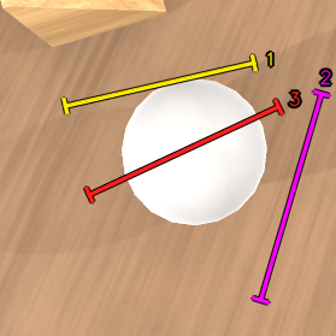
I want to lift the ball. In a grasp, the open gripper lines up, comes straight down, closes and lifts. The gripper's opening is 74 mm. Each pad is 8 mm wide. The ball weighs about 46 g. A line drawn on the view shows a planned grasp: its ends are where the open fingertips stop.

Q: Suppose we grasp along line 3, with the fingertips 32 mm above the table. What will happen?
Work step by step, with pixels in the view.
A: Open fingertips: (89, 194) and (278, 106)
Way in: clear.
The fingers overlap it by 21 mm from their tips.
Width at the pads: 50 mm
Once gripped, the pads press on it about 10° from head-on.
Weight: about 46 g
Center of mass: (194, 149), 1 mm horizontally from the middle of where it's gripped
The pads can hold that.
Answer: It's held firmly, and lifts cleanly.
